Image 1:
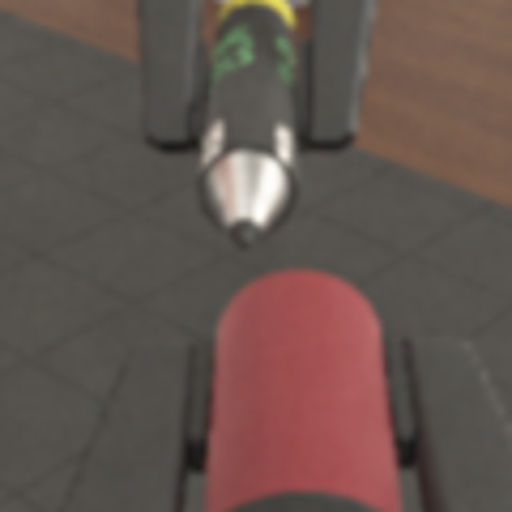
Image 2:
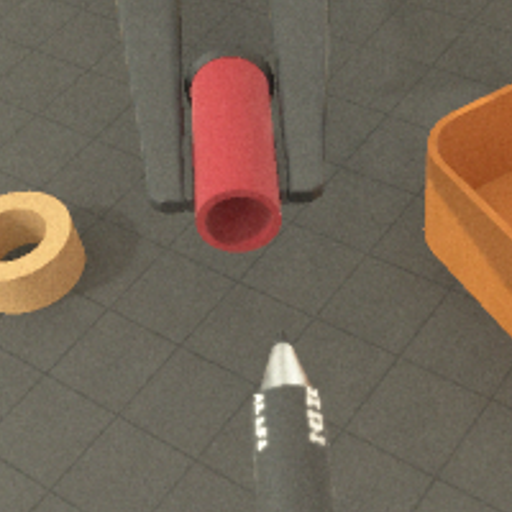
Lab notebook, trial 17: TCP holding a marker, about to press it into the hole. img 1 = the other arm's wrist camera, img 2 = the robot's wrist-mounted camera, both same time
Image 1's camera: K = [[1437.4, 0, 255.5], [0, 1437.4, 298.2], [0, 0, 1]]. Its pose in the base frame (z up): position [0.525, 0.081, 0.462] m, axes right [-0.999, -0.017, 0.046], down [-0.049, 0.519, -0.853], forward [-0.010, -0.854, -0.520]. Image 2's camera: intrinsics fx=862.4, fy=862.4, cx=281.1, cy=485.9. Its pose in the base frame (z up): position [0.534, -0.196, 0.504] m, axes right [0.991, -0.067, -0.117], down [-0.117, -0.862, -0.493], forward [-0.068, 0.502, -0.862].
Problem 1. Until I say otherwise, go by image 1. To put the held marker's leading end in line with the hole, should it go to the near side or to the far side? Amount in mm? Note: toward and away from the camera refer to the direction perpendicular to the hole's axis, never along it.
2.0 mm to the near side

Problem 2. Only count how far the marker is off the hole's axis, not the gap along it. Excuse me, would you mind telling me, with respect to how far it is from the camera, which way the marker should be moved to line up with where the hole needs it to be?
Nearer the camera

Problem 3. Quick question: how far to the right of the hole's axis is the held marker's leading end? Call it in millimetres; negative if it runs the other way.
-6.7

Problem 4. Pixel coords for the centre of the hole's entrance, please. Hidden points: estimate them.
(298, 343)

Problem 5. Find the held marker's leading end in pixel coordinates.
(244, 245)

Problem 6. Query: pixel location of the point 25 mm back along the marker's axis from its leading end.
(247, 169)

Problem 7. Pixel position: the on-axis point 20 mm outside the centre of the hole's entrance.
(296, 262)

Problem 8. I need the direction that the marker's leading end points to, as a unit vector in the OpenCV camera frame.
[-0.01, 0.48, -0.88]

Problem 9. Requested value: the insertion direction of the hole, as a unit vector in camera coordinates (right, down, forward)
[-0.01, 0.48, -0.88]

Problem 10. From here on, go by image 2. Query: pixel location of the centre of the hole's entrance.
(238, 222)

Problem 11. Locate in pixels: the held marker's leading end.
(280, 332)

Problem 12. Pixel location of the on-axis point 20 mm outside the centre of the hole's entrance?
(243, 295)

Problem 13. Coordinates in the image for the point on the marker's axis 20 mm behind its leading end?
(288, 417)

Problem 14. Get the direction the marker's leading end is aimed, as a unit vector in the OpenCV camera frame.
[-0.07, -0.89, 0.46]

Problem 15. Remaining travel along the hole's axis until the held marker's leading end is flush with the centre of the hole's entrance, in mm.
28.6 mm

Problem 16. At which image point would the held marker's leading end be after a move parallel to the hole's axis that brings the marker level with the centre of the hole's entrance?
(270, 225)

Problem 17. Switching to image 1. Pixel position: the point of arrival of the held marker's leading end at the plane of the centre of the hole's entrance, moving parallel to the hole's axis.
(238, 357)
